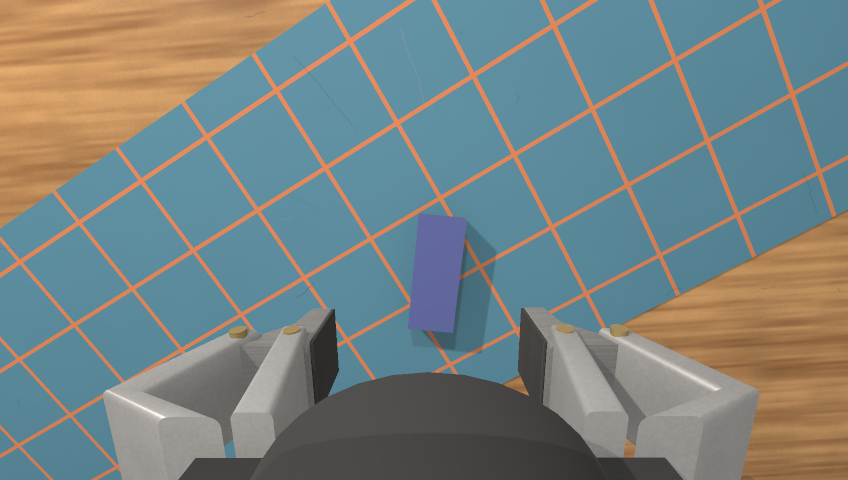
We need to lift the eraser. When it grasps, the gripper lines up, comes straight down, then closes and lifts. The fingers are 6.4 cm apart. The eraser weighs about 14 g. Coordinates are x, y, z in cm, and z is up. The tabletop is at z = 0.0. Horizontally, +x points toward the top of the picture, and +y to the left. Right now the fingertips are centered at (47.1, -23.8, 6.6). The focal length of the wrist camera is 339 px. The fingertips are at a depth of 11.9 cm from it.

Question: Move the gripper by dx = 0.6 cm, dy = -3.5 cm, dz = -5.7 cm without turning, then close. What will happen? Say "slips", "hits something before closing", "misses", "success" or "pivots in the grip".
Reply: hits something before closing

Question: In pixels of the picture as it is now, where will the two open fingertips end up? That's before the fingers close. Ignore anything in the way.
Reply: (434, 274) and (559, 274)

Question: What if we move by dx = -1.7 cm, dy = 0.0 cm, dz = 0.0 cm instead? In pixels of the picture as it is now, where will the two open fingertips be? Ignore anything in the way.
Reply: (339, 382) and (516, 381)

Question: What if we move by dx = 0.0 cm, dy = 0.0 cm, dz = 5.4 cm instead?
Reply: (266, 475) and (592, 475)

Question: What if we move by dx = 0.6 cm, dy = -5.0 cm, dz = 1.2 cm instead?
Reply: (485, 343) and (691, 342)
